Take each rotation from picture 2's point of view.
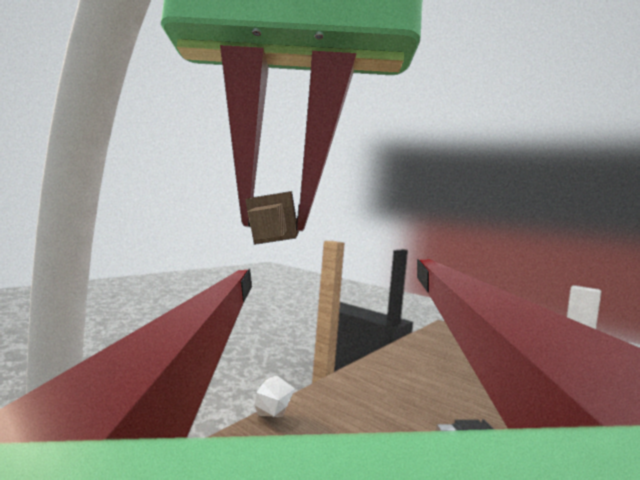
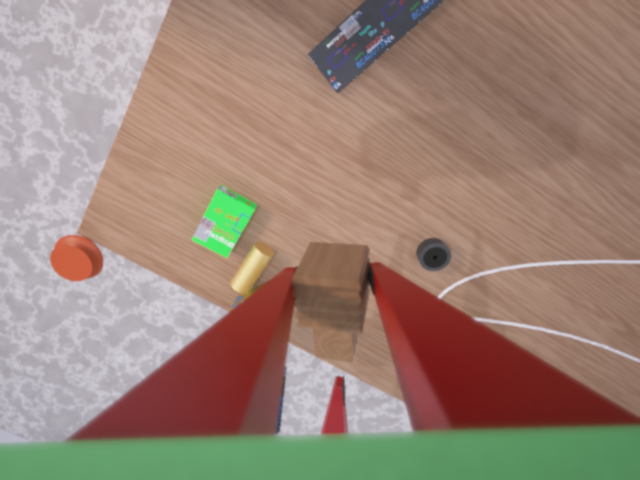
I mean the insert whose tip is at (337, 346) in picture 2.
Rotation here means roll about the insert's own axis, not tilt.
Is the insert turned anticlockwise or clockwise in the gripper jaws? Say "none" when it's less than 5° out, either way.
clockwise
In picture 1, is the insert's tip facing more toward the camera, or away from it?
toward
